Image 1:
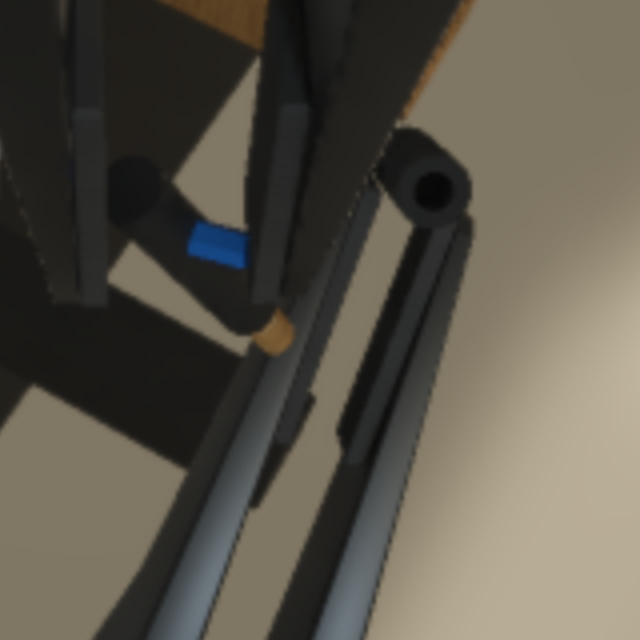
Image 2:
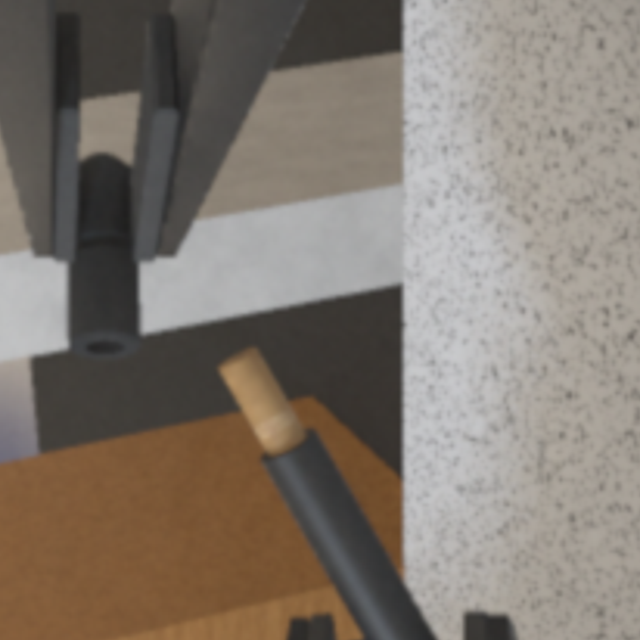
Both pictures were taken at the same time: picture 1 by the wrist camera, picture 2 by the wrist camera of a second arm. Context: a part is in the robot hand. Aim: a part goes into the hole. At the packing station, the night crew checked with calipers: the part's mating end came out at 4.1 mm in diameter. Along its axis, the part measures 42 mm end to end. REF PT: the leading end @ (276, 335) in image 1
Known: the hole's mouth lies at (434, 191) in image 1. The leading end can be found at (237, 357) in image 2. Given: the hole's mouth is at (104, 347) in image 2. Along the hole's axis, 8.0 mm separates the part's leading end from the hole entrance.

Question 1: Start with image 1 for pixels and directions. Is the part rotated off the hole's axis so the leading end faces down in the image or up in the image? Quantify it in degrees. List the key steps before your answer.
Leading end at (276, 335)
30 mm back along its center line: (177, 237)
If it were straight, that would be at (298, 420)
The difference has a component of 163.9 px up in the image
At about 10.71 px/mm, that's 163.9 / 10.71 = 15.3 mm
Its tail end leans asin(15.3 / 30) = 31° that way, so its leading end points down in the image
Final answer: Down, 31 degrees

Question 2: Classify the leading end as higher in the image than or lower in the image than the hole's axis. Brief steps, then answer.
Leading end at (276, 335), hole at (434, 191)
Gap along the axis ≈ 8.0 mm
Pushed straight in, it lands at (271, 317)
Its miss has a component of 127.3 px down in the image
Scale that way ≈ 8.88 px/mm
Offset = 127.3 / 8.88 = 14.3 mm
Final answer: Lower

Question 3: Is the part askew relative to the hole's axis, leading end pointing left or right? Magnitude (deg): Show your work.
Leading end at (276, 335)
30 mm back along its center line: (177, 237)
If it were straight, that would be at (298, 420)
The difference has a component of 120.7 px left
At about 11.08 px/mm, that's 120.7 / 11.08 = 10.9 mm
Its tail end leans asin(10.9 / 30) = 21° that way, so its leading end points right
Final answer: Right, 21 degrees
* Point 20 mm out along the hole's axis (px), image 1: (466, 226)
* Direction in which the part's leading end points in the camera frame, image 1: [0.40, 0.34, 0.85]
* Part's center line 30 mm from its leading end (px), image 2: (392, 624)
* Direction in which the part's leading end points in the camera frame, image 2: [-0.50, -0.86, 0.02]
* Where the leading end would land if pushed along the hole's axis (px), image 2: (232, 282)

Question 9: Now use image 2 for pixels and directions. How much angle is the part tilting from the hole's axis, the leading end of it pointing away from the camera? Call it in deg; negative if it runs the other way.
-28

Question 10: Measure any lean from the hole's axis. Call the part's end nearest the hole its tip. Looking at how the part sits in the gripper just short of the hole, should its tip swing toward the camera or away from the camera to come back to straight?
Its tip should swing 28° away from the camera.
